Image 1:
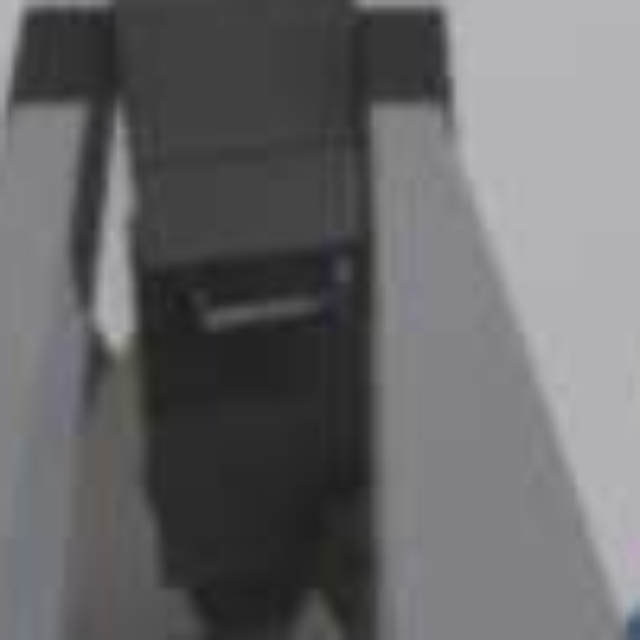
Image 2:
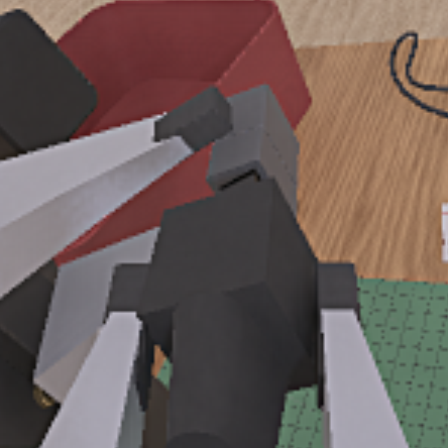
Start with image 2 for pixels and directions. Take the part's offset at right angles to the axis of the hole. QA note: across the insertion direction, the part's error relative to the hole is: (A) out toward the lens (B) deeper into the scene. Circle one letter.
A
